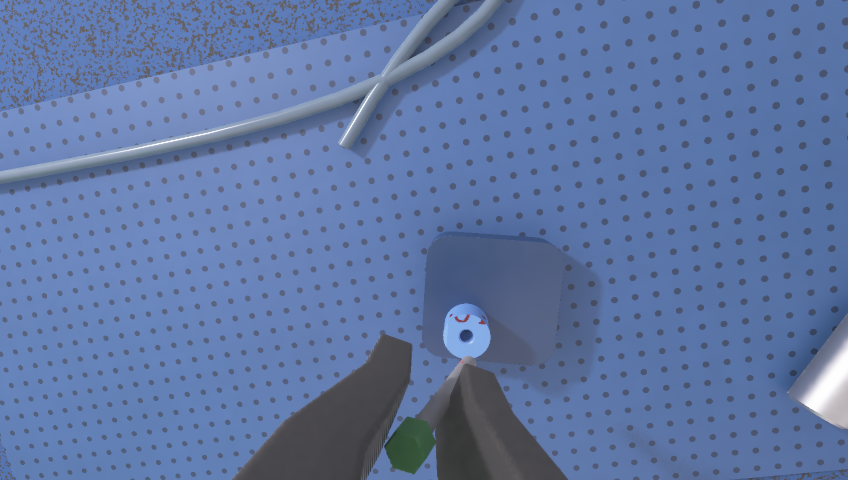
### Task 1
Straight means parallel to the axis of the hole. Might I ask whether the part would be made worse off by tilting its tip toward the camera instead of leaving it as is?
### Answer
No
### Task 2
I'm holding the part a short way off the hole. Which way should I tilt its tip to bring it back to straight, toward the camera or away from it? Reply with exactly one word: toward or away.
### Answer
toward
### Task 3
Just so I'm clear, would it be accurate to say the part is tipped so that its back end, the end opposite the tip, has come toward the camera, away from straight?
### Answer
Yes
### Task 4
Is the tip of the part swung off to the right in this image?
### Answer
Yes.
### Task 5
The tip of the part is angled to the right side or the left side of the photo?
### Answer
It is angled to the right side.
